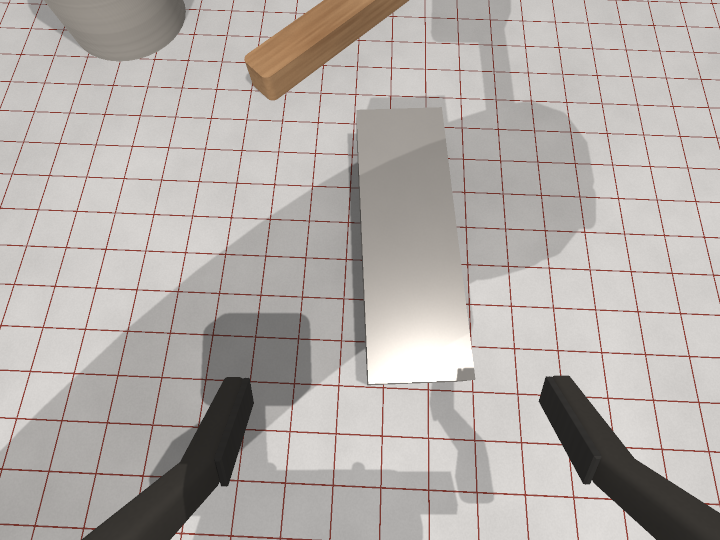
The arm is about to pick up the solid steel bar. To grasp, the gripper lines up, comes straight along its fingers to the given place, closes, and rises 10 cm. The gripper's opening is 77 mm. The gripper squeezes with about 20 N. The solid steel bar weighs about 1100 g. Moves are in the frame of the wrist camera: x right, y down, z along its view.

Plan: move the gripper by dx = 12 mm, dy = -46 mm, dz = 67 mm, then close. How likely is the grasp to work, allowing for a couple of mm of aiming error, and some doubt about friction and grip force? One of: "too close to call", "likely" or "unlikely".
too close to call

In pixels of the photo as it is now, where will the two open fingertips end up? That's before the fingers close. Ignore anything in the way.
[321, 238] and [498, 237]

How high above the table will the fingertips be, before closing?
26 mm
